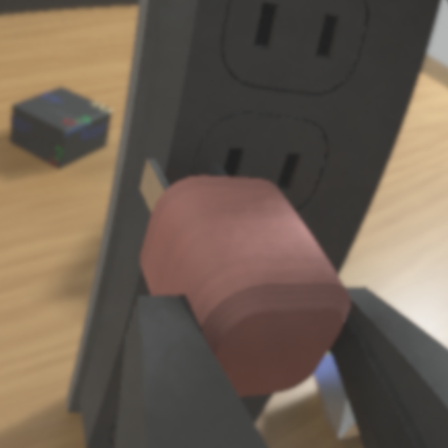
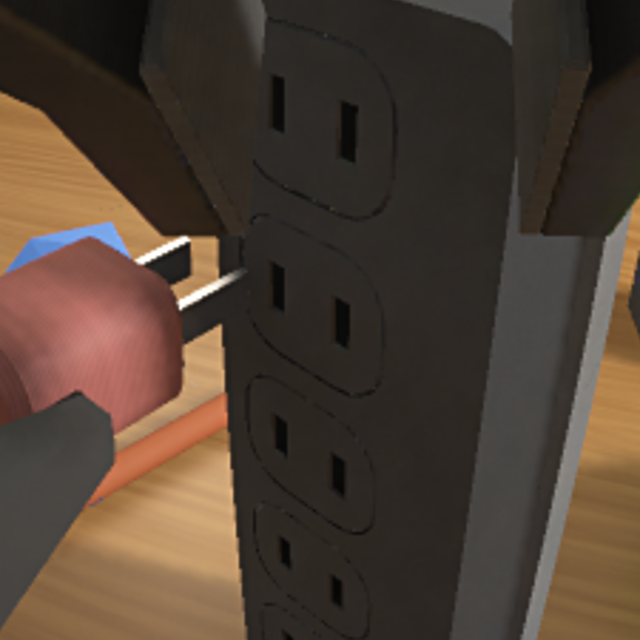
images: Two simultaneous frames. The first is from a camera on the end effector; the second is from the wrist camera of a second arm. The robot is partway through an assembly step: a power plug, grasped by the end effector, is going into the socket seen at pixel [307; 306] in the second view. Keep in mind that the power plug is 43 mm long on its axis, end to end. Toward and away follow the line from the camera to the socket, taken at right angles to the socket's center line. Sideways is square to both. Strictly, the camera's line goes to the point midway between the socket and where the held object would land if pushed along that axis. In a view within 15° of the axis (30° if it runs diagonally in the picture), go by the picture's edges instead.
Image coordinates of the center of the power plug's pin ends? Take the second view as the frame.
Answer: (218, 270)
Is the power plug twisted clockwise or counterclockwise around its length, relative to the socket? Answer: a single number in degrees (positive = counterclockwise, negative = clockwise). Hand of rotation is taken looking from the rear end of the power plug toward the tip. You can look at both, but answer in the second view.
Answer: -1
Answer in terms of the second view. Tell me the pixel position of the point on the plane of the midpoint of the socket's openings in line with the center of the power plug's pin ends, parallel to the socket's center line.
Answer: (226, 266)
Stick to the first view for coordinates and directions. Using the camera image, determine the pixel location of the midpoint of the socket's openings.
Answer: (261, 169)
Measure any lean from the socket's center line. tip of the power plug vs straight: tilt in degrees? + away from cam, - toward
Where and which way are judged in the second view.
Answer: +3°
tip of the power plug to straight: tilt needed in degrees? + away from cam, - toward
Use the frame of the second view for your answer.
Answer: -3°
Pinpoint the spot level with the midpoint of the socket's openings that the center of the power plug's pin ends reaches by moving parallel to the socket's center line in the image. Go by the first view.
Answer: (176, 169)
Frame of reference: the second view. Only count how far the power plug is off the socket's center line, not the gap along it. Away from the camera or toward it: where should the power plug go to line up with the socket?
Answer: Toward it
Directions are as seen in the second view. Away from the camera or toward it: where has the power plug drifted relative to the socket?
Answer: Away from it
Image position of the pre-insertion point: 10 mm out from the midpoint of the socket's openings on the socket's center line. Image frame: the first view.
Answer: (280, 199)
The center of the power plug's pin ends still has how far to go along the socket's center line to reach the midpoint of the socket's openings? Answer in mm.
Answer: 1.7 mm
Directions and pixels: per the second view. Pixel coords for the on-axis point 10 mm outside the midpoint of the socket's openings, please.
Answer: (253, 335)
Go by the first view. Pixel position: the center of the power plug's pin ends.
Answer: (179, 174)
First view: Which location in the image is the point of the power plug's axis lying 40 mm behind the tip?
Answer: (266, 339)
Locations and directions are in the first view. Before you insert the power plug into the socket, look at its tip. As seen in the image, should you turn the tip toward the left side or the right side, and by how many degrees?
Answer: The right side, 3 degrees
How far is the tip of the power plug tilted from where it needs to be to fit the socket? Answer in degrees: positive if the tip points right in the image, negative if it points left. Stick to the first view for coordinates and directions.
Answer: -3°
